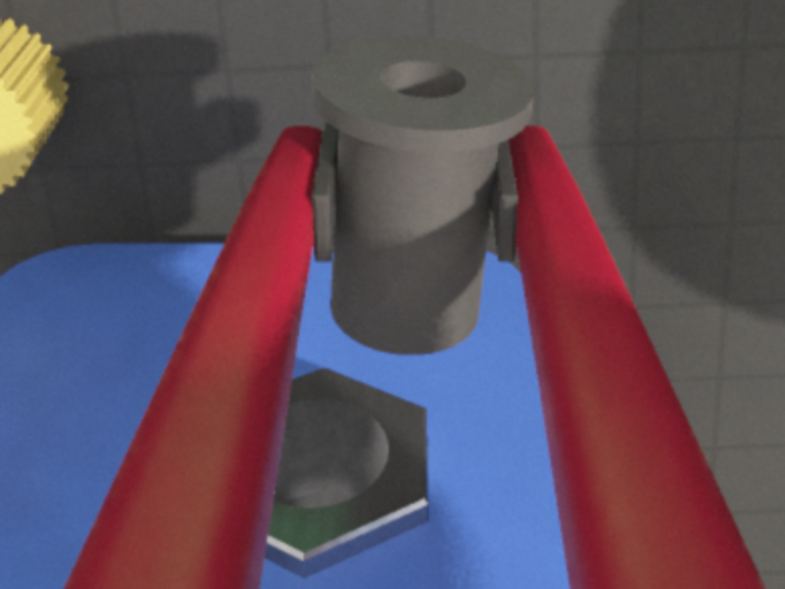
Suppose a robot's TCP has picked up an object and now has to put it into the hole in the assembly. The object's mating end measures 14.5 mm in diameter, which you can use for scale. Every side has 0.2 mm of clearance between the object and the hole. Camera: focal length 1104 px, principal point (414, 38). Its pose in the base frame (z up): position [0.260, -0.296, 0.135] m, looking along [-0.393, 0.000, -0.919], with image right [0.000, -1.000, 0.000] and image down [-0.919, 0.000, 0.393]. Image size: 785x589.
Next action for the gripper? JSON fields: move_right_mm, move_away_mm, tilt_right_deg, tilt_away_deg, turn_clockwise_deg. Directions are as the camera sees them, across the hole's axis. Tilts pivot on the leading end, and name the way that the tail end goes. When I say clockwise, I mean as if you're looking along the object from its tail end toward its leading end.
{"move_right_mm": -9.2, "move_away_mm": -1.4, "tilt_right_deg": -4, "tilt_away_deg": 0, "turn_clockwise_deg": 0}
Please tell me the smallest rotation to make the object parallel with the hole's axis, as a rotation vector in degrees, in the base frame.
[0, 0, 4]
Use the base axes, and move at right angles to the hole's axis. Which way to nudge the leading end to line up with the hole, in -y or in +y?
+y
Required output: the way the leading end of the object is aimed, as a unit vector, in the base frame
[-1.00, 0.07, 0.01]
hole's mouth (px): (315, 450)
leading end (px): (404, 306)
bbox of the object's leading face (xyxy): [330, 263, 478, 355]
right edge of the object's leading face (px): (478, 308)
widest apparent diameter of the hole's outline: 147 px
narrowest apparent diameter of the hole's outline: 107 px
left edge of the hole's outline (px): (241, 453)
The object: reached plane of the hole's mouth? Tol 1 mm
no
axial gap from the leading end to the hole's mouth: 16.2 mm
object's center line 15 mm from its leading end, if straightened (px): (404, 172)
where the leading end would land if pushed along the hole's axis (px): (405, 436)
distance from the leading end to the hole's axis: 9.3 mm
